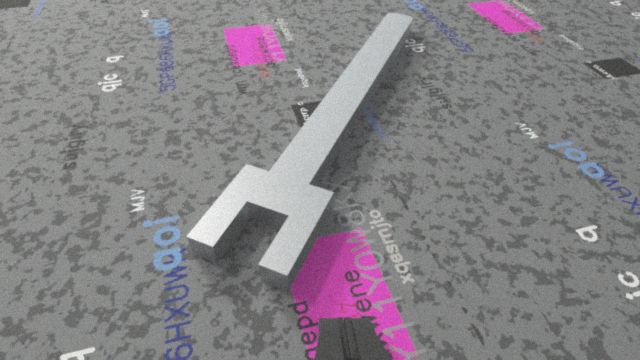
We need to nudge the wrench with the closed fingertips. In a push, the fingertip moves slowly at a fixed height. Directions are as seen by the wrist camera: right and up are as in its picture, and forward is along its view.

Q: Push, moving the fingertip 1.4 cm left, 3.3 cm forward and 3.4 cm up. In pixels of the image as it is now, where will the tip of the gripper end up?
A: [301, 203]

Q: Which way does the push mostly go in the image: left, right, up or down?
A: up

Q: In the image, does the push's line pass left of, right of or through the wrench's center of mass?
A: Left of it

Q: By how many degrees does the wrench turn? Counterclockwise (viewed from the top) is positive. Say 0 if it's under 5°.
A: -8
